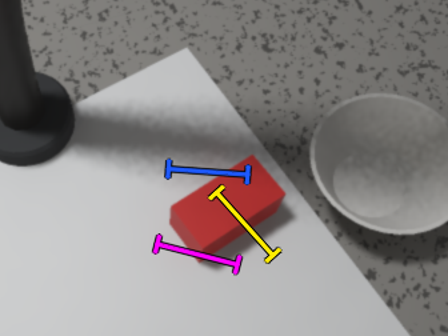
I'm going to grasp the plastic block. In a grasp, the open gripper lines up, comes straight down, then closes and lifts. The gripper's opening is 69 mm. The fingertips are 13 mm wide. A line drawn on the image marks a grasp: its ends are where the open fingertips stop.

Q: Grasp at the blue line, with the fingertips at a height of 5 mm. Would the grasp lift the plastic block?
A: No
